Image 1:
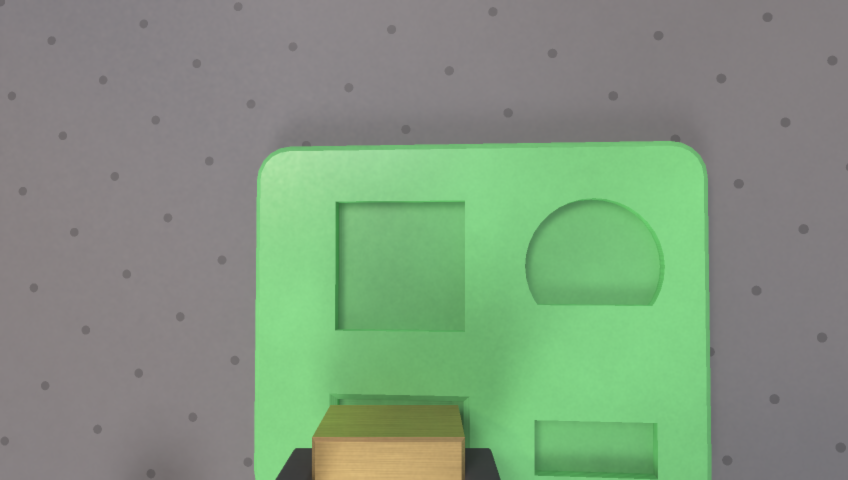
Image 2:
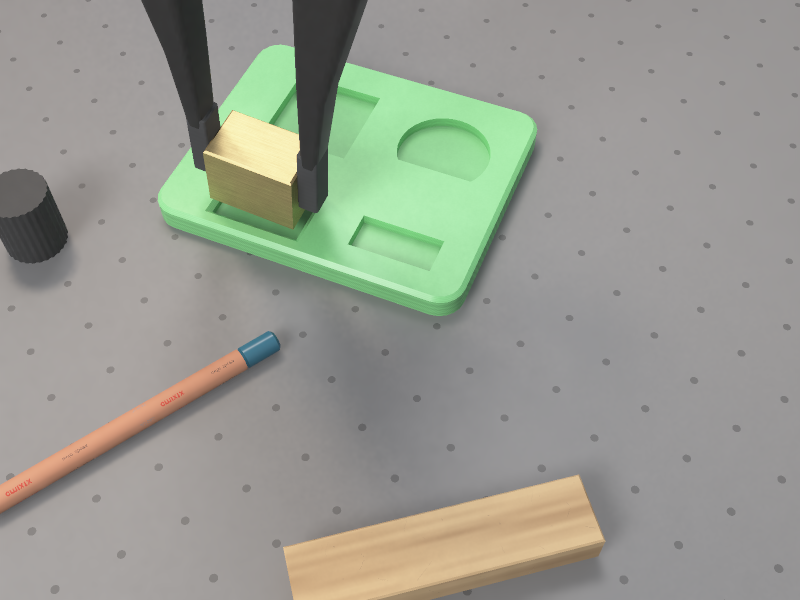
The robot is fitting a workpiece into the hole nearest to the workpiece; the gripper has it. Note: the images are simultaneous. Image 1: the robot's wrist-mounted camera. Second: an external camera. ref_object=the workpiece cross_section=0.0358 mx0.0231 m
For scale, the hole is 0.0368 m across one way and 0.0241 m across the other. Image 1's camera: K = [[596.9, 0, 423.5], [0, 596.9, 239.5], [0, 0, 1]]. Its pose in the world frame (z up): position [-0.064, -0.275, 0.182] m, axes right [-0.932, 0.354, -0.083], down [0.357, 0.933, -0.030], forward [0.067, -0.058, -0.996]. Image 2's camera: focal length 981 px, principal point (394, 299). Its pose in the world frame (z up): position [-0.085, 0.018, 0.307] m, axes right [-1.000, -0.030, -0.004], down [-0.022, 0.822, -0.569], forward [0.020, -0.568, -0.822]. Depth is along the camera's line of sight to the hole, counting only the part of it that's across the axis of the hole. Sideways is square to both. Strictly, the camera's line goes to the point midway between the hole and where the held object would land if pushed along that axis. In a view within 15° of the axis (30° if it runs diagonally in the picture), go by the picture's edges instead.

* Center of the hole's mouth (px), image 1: (399, 444)
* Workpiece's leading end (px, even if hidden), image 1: (394, 445)
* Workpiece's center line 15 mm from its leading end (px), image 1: (391, 465)
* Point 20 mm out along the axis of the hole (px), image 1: (389, 468)
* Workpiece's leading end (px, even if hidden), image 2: (265, 193)
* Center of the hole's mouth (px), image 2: (267, 200)
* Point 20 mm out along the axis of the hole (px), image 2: (261, 166)
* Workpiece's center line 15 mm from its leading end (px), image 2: (262, 169)
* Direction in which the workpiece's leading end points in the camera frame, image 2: [-0.06, 0.52, 0.85]
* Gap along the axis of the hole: 3.3 mm
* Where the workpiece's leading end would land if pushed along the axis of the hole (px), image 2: (265, 198)
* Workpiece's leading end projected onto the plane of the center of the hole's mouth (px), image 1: (395, 441)

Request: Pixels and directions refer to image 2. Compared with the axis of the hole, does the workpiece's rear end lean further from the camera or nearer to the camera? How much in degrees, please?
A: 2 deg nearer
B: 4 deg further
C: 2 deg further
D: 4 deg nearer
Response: D

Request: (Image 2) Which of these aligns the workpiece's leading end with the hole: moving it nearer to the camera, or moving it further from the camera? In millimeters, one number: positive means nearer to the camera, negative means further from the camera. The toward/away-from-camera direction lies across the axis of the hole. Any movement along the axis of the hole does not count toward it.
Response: 1.1

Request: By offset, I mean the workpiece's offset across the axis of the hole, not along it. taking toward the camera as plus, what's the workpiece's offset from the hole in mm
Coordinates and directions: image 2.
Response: -1.1 mm

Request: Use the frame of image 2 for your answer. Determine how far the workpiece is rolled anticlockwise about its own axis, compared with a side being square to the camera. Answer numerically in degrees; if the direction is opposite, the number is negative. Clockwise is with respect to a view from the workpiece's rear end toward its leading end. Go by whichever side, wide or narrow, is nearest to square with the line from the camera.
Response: -30
